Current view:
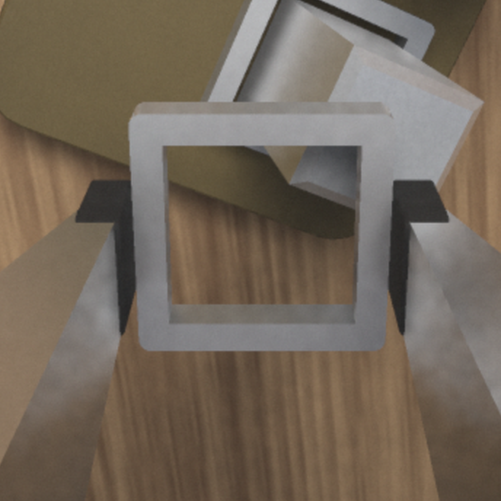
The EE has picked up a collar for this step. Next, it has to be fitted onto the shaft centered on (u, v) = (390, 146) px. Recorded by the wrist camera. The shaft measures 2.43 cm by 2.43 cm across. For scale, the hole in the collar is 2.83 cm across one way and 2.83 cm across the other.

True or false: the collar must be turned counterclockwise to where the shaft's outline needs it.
False
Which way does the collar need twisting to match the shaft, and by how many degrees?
Clockwise, 24.7°
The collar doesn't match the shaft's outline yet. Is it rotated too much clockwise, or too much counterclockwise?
It's rotated too much counterclockwise.
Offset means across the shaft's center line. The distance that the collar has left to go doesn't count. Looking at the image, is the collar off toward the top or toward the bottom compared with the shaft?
It's off toward the bottom of the image.
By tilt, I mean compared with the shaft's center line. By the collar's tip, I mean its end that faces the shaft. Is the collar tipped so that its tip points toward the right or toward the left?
Its tip points toward the right.
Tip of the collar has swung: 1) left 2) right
2
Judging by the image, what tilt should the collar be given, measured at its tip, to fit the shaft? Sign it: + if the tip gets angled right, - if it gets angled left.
-10.7°
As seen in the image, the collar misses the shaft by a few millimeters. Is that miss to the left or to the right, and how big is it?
To the left, 22.2 mm
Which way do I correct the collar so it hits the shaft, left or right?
right
